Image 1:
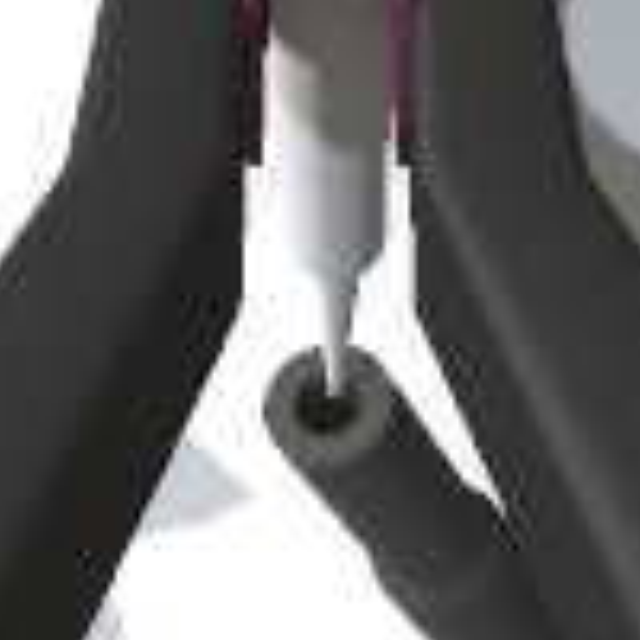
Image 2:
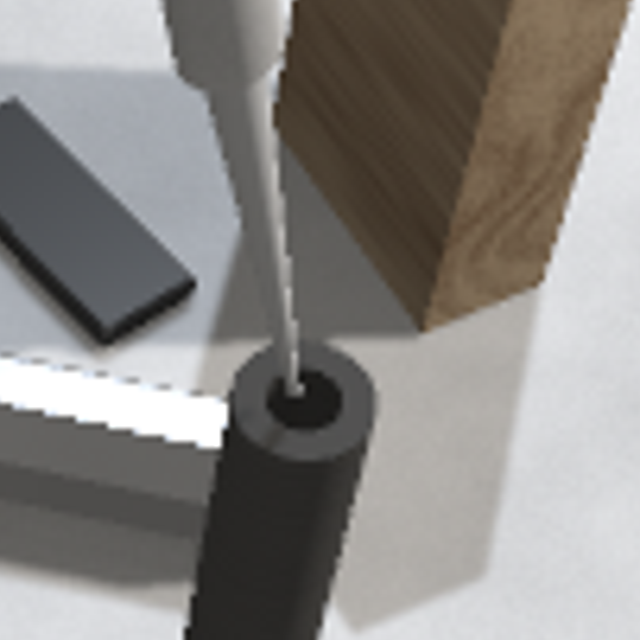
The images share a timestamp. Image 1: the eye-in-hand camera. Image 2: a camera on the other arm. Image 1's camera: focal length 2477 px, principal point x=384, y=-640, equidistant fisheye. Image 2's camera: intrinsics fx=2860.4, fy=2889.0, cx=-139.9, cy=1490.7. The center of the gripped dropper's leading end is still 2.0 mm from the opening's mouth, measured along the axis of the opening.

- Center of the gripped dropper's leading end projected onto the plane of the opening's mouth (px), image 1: x=341, y=397

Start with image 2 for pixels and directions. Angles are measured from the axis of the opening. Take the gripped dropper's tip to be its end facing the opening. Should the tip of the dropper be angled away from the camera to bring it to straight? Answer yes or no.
no
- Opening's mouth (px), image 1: x=327, y=403
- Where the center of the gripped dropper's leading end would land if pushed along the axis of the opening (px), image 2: x=290, y=407
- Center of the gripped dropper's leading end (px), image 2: x=294, y=391
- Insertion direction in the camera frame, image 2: [-0.01, 0.35, 0.94]

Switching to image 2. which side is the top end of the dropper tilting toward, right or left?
left

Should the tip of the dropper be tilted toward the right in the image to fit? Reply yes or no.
no
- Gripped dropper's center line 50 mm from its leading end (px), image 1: x=333, y=185
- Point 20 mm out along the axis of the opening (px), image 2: x=341, y=230
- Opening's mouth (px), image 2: x=303, y=399
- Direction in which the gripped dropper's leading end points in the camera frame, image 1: [-0.01, 0.69, 0.72]
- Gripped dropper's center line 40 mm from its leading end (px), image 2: x=228, y=44
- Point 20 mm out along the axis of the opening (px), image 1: x=267, y=324
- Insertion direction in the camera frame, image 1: [0.26, 0.70, 0.66]

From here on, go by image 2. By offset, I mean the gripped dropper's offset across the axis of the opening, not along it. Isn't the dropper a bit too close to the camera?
Yes

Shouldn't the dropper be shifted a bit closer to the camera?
No
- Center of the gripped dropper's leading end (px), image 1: x=336, y=390
